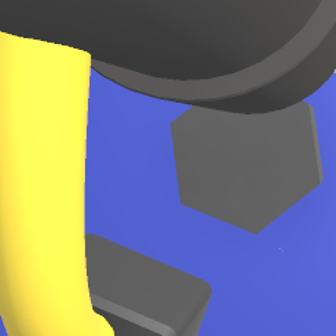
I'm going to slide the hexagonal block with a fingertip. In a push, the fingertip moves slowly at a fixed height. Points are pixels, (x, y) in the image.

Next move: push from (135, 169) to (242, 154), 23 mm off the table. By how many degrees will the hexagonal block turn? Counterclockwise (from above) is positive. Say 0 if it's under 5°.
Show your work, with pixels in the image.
In the image, it goes mostly right.
The center of mass is at (251, 152).
The push's line passes through the center of mass.
Pushing right, through the center of mass, slides it with almost no turn.
Answer: 0
